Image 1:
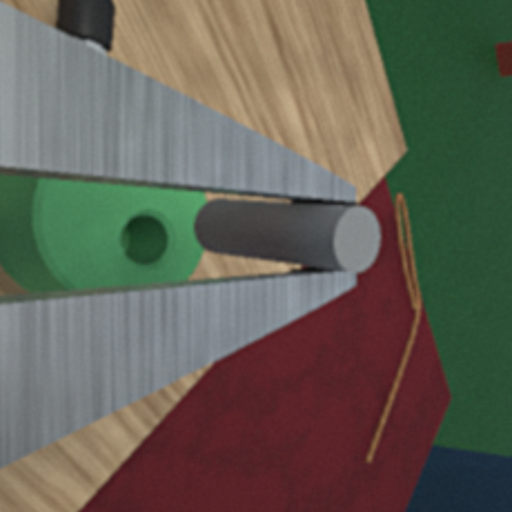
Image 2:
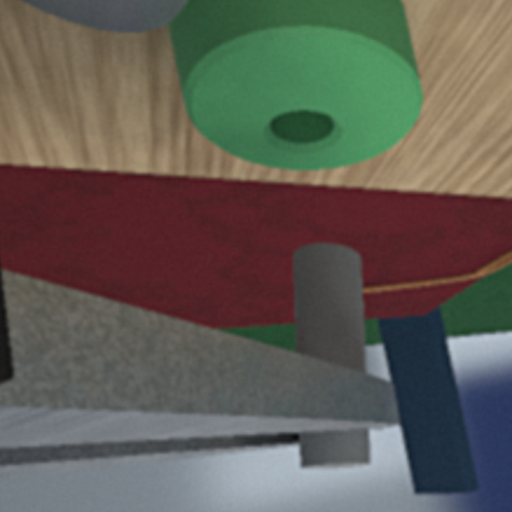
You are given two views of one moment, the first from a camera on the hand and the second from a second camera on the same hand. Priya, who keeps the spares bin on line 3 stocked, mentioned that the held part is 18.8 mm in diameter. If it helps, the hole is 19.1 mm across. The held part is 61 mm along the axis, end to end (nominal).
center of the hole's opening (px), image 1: (149, 239)
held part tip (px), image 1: (220, 226)
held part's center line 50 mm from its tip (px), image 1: (330, 236)
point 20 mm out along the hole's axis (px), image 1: (189, 240)
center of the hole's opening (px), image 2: (304, 132)
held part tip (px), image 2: (327, 257)
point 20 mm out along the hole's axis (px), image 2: (317, 195)
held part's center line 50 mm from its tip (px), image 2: (334, 427)
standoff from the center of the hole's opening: 42.8 mm
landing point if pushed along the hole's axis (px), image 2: (297, 115)
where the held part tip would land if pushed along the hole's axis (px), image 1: (129, 226)

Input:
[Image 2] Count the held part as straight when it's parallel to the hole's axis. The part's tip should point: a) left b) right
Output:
a

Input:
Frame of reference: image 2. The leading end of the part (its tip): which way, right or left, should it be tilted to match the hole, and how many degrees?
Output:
Left, 9°

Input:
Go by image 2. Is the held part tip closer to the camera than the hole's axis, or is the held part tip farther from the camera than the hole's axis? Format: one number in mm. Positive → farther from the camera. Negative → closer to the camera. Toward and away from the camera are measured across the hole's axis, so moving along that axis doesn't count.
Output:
-9.2

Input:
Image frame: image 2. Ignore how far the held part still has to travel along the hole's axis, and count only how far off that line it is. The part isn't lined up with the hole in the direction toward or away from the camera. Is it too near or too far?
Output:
Too near

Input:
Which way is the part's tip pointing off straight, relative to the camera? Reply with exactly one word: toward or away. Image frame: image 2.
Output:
away

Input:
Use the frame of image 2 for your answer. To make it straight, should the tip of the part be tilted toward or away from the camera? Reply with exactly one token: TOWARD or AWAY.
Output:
TOWARD

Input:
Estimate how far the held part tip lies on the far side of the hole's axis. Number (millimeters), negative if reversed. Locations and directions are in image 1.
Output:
-7.9

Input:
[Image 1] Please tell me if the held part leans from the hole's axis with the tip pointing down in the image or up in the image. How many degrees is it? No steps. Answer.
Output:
up, 4°

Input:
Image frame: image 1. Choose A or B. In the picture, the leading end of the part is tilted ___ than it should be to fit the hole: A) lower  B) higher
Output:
B
